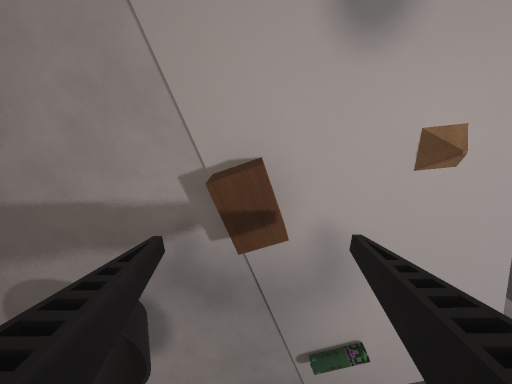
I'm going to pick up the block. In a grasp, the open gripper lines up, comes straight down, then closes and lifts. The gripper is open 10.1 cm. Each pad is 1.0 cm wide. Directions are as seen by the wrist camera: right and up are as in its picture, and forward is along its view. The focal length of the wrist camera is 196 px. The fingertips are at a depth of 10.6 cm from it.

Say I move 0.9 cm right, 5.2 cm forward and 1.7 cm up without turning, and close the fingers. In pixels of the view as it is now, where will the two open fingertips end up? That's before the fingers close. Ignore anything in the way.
(204, 205) and (330, 204)

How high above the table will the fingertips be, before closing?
1.0 cm

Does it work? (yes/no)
yes

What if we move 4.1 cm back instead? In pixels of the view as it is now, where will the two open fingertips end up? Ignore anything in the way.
(104, 276) and (411, 274)

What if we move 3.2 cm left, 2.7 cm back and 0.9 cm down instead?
(52, 283) and (302, 281)

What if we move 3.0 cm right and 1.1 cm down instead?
(220, 263) and (407, 262)

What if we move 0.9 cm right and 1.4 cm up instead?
(179, 217) and (366, 216)
